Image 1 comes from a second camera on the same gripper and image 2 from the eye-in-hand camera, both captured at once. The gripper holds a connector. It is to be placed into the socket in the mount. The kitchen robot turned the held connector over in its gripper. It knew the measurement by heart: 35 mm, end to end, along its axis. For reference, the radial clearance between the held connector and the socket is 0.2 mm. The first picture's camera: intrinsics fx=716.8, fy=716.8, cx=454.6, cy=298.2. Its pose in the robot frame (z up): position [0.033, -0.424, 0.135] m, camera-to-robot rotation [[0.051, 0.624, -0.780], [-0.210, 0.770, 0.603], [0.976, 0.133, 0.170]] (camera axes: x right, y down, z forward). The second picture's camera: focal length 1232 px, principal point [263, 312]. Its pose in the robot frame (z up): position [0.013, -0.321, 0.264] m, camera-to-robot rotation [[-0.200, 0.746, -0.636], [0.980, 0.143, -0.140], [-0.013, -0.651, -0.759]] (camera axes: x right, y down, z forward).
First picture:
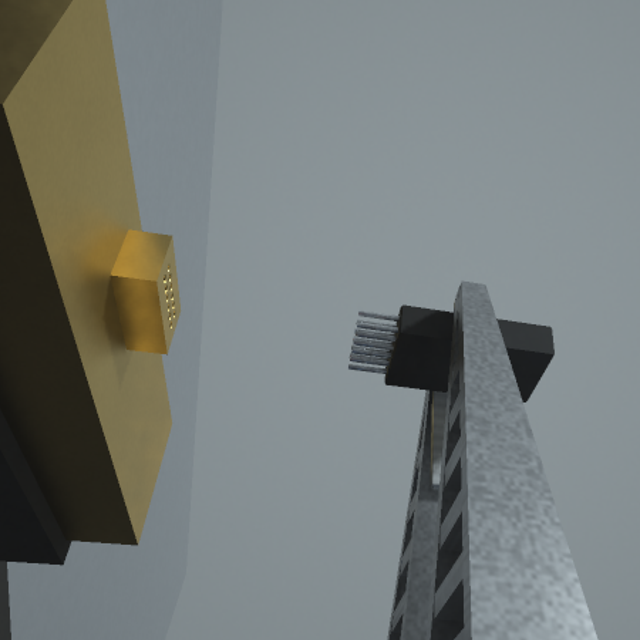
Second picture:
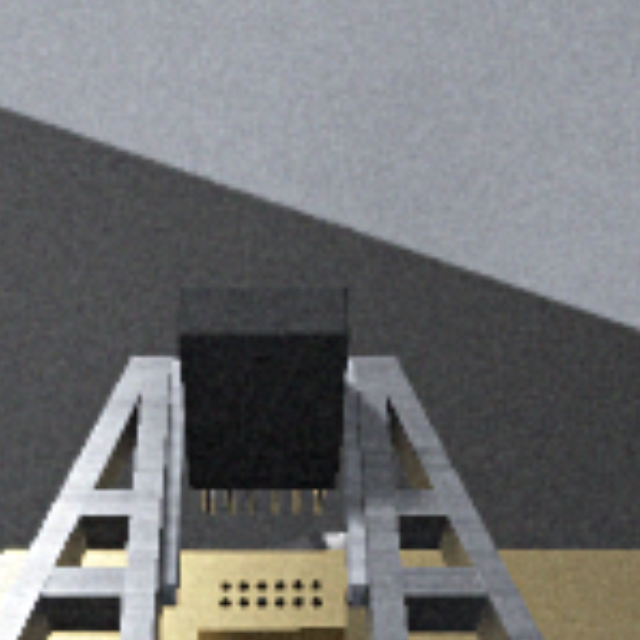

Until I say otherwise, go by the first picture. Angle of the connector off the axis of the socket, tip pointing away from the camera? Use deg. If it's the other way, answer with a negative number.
0
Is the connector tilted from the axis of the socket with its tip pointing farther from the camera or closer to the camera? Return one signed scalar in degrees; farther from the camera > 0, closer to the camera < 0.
0
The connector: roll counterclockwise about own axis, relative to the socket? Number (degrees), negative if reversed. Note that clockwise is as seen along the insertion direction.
0
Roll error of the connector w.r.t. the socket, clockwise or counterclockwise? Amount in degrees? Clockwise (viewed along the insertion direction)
0°
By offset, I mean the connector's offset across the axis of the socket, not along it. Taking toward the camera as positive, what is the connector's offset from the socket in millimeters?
3.5 mm
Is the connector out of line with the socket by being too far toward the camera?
Yes
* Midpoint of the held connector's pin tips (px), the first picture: [353, 340]
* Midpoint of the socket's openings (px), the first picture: [169, 297]
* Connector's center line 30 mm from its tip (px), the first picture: [515, 362]
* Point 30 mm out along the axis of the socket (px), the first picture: [342, 319]
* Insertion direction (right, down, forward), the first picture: [-0.98, -0.13, -0.17]
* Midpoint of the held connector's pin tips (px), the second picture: [263, 501]
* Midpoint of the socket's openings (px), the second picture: [271, 594]
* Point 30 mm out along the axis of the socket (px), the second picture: [268, 476]
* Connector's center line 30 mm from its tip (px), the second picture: [263, 340]
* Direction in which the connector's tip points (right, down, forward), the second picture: [0.00, 0.64, 0.76]
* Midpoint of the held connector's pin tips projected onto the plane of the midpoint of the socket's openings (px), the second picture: [266, 627]
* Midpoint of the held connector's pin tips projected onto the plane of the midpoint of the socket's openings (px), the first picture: [162, 317]
